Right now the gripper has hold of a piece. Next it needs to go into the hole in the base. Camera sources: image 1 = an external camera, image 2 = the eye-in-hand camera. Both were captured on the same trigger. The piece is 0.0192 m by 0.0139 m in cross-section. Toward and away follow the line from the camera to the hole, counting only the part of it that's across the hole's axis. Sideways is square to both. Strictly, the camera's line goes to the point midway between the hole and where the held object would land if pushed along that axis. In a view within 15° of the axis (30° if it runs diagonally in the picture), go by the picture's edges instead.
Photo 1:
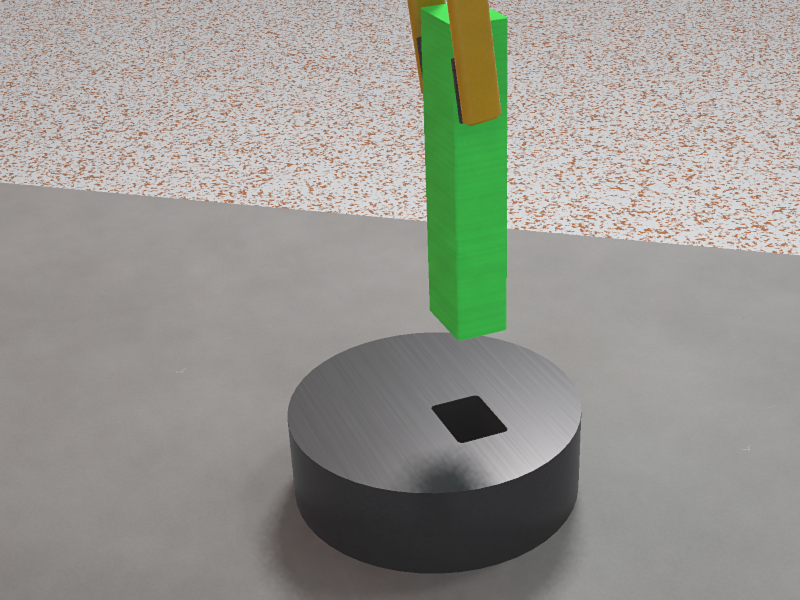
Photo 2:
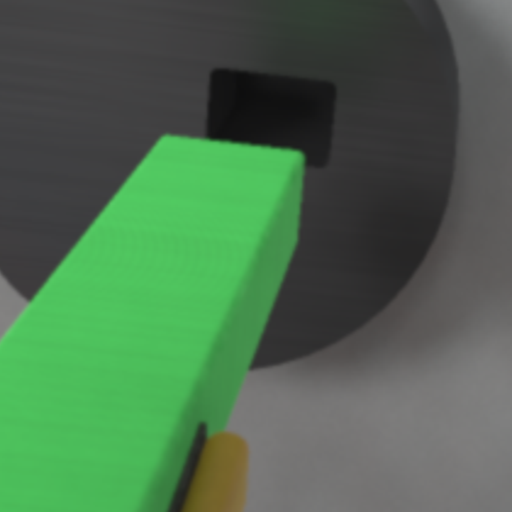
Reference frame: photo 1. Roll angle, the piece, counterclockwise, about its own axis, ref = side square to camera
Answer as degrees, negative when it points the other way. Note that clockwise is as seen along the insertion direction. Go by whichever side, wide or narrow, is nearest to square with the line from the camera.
24
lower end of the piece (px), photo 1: (467, 319)
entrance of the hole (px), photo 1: (468, 418)
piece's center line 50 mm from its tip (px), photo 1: (464, 136)
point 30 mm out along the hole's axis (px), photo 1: (467, 322)
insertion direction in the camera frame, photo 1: [0.04, 0.88, 0.46]
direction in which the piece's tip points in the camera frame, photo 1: [0.04, 0.89, 0.46]
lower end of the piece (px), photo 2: (229, 192)
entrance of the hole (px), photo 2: (270, 118)
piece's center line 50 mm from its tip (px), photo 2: (116, 392)
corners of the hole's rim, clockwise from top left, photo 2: (210, 66), (337, 82), (328, 169), (204, 154)
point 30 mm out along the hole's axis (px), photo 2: (230, 189)
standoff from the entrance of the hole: 31 mm
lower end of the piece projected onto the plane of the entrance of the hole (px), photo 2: (270, 118)
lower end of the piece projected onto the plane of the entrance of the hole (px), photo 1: (468, 418)
